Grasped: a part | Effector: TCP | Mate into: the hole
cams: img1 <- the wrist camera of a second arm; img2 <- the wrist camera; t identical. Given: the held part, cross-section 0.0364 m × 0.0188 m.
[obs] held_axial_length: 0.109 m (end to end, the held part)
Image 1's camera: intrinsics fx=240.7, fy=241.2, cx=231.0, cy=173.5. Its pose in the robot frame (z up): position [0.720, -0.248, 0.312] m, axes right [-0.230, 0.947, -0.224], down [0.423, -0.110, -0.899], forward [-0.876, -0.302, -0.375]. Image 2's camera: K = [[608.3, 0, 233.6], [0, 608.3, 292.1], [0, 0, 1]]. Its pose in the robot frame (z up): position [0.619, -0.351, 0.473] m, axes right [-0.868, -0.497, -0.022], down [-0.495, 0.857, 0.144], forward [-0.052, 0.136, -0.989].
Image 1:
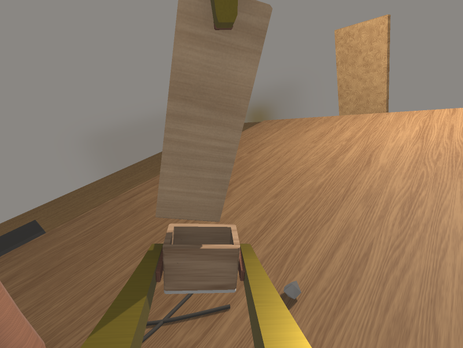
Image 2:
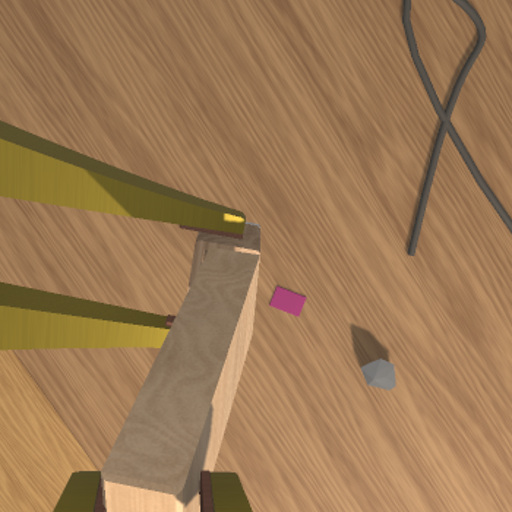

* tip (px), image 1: (188, 211)
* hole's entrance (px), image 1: (202, 235)
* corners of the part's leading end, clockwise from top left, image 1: (160, 201), (214, 205), (216, 221), (157, 217)
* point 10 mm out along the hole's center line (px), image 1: (203, 220)
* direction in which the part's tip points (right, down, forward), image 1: [-0.22, 0.88, 0.42]
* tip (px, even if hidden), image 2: (232, 291)
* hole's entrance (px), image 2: (219, 294)
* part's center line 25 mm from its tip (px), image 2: (218, 328)
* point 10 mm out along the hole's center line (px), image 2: (217, 305)
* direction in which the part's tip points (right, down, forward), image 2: [0.19, -0.53, 0.83]
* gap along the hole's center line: 0.0138 m
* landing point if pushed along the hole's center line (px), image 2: (233, 276)
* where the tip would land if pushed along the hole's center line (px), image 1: (187, 230)
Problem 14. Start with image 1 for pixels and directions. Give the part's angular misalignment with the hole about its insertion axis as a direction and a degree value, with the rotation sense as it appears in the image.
anticlockwise 5 deg
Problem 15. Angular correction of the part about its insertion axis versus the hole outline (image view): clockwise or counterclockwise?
clockwise
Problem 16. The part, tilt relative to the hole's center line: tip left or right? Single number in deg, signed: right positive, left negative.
-8
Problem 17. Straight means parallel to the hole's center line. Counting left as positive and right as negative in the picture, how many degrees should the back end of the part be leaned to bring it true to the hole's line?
8°
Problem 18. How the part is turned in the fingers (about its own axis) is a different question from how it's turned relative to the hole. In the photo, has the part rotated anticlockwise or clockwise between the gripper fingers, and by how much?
It has rotated 2° anticlockwise between the fingers.
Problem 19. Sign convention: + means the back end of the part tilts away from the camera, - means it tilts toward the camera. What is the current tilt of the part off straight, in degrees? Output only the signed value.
-8
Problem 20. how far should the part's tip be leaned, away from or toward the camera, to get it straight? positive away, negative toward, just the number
-8°
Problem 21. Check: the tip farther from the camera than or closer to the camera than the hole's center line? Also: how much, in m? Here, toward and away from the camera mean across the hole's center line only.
0.0047 m farther
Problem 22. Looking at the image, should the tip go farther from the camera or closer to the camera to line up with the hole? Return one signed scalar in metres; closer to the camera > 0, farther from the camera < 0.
0.0047
